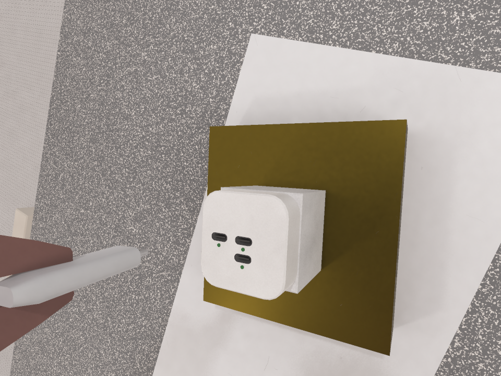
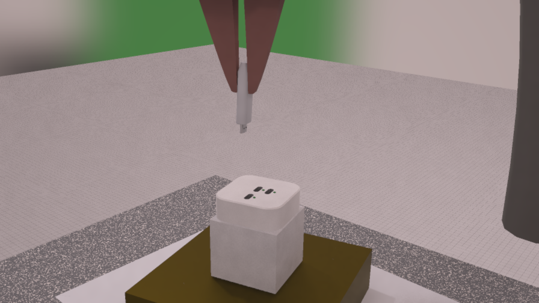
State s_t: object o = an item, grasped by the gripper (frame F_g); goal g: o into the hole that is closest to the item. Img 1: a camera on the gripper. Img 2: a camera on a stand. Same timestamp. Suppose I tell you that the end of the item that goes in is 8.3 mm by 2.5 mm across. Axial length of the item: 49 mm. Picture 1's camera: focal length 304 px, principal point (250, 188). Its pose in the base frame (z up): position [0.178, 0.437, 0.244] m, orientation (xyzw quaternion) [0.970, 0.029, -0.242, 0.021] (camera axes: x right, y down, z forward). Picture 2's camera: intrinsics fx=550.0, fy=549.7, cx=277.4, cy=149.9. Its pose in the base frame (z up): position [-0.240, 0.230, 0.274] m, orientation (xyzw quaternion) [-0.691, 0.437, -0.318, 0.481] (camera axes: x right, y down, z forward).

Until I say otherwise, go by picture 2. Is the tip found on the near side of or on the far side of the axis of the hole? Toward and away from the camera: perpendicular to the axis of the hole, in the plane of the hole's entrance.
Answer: Near side
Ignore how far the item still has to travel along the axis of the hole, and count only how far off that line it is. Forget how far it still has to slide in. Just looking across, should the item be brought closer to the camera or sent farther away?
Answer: farther away
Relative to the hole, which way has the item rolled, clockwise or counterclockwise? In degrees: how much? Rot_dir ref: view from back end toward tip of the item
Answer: Counterclockwise, 5°
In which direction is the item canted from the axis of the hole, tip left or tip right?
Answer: Left
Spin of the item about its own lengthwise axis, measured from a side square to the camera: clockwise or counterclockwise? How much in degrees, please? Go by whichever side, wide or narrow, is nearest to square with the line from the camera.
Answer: Hard to tell from this view: somewhere between 42° clockwise and 2° clockwise. I'd look again from closer, or from another side.
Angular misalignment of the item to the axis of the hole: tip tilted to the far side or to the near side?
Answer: Near side
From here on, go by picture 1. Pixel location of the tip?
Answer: (140, 251)
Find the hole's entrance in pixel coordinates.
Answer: (219, 237)
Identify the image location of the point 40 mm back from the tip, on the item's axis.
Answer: (37, 284)
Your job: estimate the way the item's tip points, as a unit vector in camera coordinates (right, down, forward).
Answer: [0.41, -0.05, 0.91]
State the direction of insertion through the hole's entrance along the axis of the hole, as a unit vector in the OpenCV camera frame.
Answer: [0.47, -0.03, 0.88]
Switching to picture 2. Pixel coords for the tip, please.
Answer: (243, 132)
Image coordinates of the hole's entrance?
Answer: (248, 196)
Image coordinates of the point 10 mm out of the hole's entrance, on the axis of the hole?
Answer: (248, 184)
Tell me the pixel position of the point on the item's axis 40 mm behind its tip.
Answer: (245, 75)
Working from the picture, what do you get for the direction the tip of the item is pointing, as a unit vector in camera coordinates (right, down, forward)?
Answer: [-0.06, 0.96, 0.28]
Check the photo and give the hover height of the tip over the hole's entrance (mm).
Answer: 50.4 mm
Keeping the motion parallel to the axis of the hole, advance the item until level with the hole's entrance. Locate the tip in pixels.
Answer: (243, 198)
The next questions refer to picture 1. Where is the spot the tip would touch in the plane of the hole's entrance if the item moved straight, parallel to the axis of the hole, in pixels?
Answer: (212, 232)
